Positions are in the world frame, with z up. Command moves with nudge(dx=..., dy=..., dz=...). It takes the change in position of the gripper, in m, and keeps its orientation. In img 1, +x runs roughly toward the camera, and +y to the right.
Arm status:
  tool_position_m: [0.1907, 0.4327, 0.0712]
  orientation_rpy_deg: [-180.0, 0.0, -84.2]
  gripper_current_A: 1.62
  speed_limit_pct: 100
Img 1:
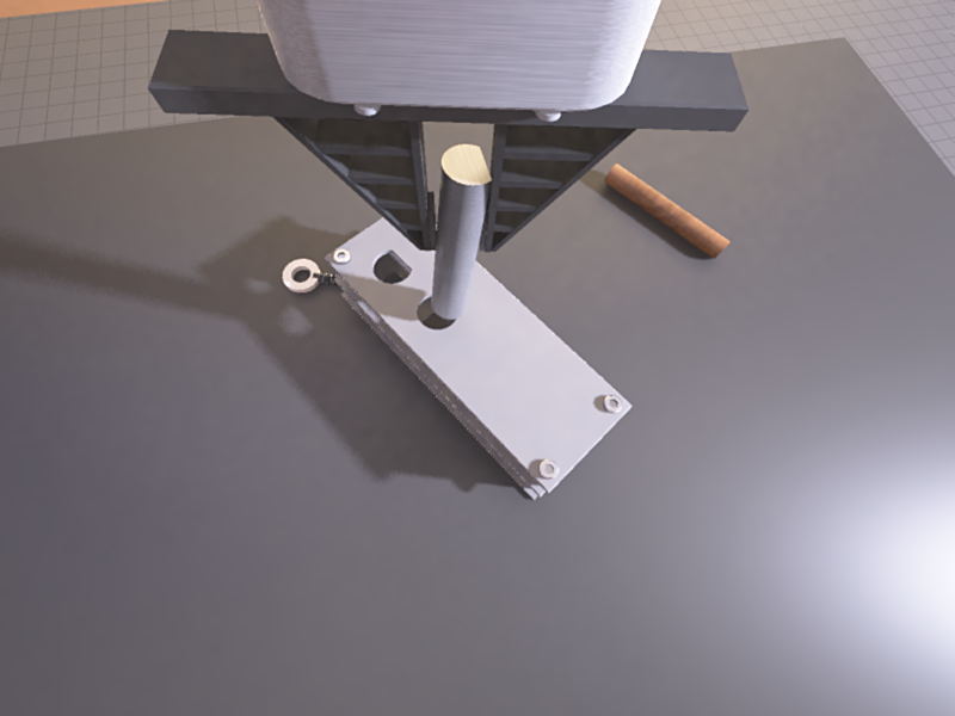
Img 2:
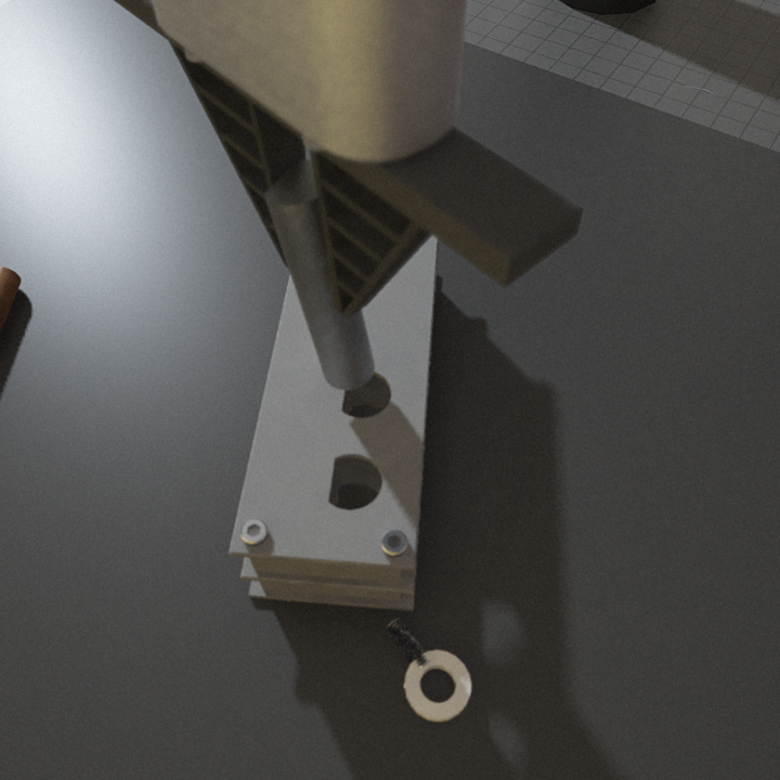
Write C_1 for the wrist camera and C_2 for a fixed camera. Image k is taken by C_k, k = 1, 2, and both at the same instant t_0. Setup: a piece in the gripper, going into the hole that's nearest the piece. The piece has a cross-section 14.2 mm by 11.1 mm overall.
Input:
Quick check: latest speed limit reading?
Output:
100%
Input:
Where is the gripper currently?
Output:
[0.1907, 0.4327, 0.0712]
